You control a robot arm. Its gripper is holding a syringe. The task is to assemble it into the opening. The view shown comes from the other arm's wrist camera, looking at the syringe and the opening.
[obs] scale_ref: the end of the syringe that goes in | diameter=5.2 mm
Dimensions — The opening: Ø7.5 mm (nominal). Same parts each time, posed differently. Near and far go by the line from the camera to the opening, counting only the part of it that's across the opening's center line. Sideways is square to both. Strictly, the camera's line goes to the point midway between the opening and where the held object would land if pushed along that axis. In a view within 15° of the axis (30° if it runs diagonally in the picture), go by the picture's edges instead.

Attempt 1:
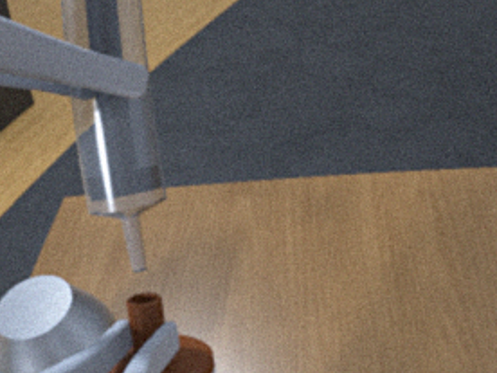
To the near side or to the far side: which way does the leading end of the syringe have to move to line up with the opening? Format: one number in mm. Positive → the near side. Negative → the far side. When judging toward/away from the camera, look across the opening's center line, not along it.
3
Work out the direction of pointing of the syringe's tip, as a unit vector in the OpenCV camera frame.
[0.13, 0.97, 0.20]
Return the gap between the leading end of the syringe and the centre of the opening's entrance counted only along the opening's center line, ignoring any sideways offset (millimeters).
7

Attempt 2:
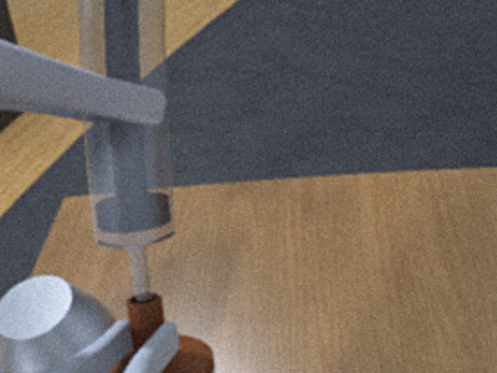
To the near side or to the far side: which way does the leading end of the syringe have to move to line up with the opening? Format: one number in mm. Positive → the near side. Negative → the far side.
0
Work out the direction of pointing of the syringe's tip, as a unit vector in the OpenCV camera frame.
[0.00, 0.95, 0.30]
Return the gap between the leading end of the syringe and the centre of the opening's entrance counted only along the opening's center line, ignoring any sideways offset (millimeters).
0

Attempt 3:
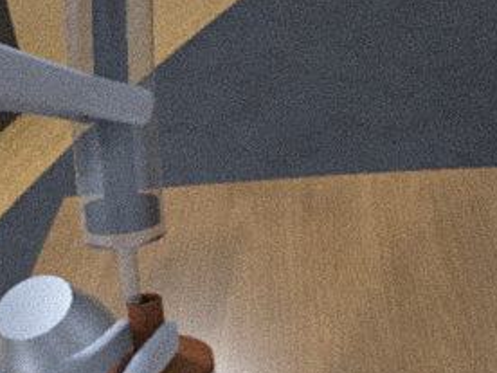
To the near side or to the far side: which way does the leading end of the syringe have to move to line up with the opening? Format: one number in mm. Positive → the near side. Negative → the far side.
-2
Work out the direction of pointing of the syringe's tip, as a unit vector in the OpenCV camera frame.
[0.00, 0.95, 0.30]
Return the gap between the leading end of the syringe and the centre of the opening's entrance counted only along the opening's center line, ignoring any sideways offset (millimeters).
1

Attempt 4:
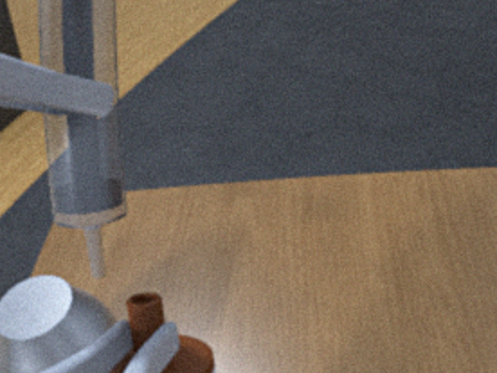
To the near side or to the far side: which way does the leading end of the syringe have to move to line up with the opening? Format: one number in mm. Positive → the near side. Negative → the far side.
18
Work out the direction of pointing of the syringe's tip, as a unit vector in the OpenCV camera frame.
[0.00, 0.95, 0.30]
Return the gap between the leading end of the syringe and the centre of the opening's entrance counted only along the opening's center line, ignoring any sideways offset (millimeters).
2

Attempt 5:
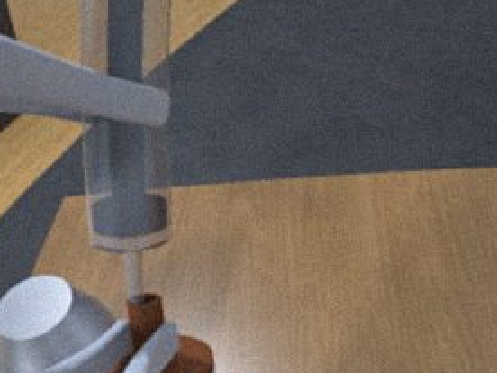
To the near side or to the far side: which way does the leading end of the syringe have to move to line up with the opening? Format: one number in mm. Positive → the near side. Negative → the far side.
-1
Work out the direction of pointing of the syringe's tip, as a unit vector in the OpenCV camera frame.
[-0.07, 0.94, 0.34]
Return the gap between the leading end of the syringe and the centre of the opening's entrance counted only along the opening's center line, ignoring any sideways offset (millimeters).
0

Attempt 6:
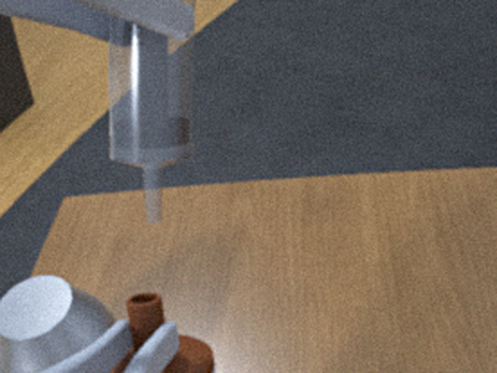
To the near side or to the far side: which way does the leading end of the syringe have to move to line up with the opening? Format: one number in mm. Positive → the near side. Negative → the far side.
3
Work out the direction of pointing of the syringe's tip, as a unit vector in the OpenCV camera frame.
[-0.05, 0.95, 0.30]
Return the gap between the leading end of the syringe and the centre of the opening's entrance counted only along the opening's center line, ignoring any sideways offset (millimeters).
20

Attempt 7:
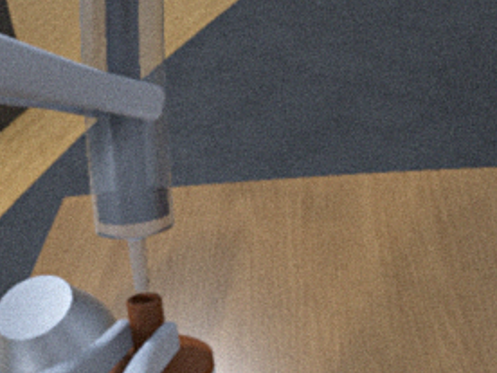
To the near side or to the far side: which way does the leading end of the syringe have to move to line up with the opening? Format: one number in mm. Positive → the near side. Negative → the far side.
5
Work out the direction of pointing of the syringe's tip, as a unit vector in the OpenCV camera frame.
[0.00, 0.95, 0.30]
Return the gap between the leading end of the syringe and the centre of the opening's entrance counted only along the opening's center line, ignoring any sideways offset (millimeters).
1

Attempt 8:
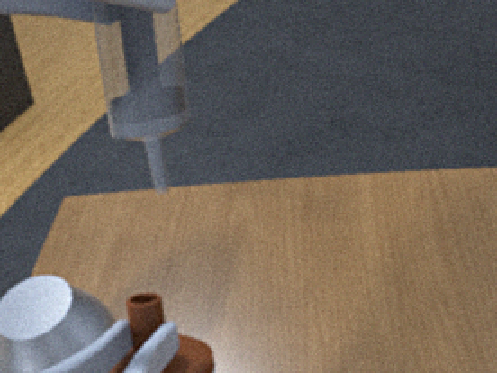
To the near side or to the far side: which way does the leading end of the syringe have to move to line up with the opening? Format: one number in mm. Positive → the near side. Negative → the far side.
6
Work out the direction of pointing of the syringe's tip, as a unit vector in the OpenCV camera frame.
[0.07, 0.92, 0.39]
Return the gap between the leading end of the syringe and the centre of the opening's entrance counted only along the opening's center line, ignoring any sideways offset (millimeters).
28
